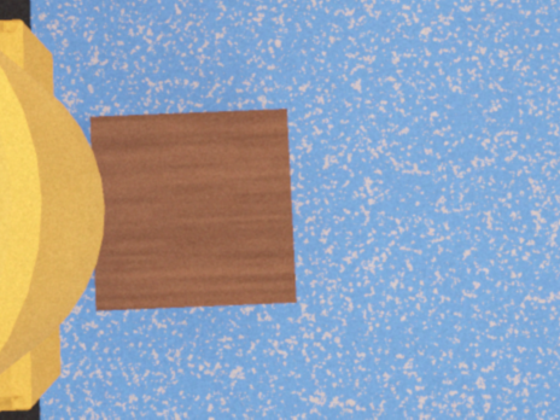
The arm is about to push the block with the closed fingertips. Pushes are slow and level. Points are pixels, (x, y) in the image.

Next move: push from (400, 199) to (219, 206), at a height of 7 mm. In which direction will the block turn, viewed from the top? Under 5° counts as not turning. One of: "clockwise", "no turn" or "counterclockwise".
no turn
